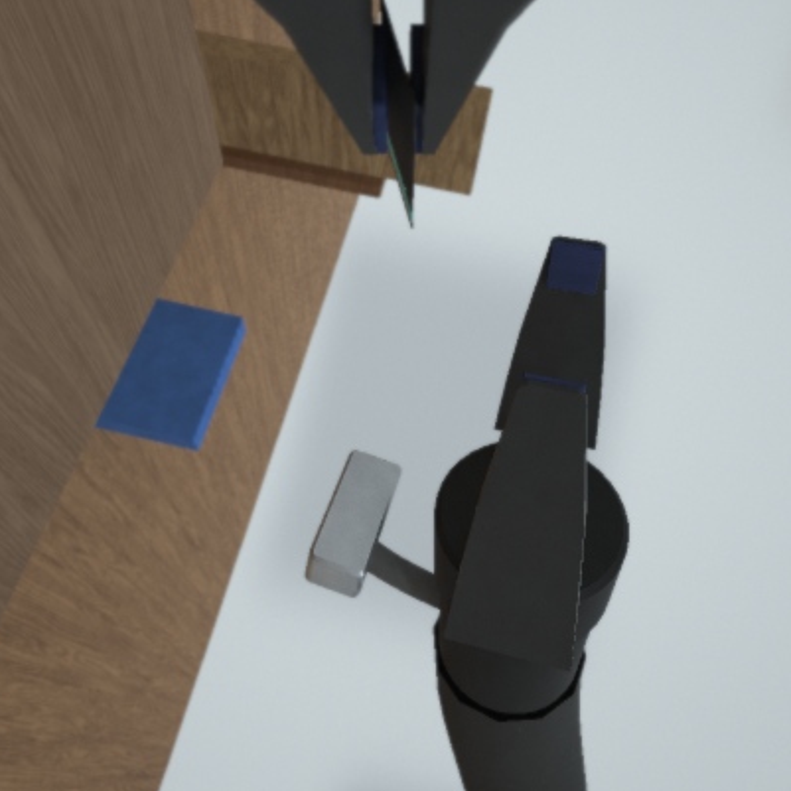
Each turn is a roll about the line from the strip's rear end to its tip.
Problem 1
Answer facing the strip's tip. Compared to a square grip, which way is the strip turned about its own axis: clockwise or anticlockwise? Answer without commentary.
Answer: Clockwise
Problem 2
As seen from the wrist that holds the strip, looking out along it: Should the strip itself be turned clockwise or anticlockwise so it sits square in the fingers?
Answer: Clockwise
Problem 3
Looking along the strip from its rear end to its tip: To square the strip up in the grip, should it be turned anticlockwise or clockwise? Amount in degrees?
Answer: 15.5 degrees clockwise
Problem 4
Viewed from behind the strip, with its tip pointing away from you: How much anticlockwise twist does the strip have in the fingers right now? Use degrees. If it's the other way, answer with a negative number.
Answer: 15.5
